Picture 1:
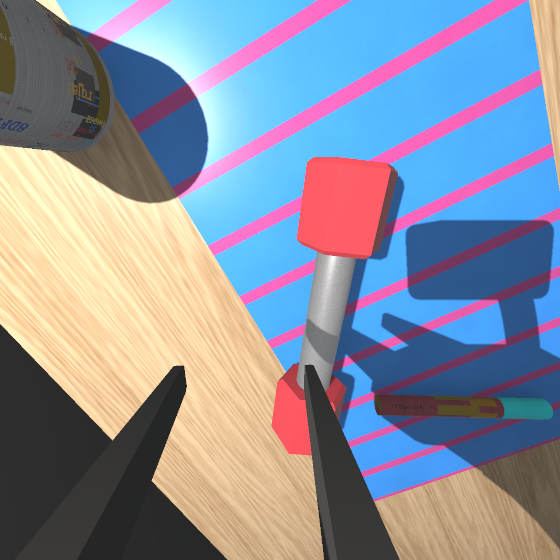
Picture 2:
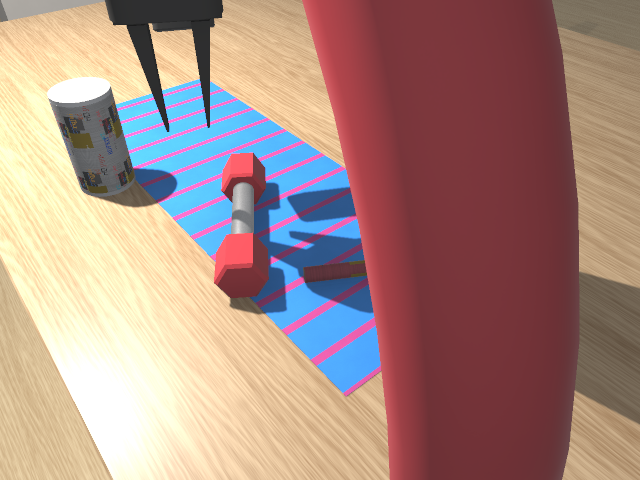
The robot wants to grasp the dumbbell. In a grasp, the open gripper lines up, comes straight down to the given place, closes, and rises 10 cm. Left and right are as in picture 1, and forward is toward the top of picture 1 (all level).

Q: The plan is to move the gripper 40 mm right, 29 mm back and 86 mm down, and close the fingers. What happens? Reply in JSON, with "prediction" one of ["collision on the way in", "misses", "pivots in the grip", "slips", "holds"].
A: {"prediction": "slips"}

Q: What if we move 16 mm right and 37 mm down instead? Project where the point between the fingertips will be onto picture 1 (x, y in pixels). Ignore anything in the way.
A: (291, 319)

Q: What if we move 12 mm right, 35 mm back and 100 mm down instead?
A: (279, 320)
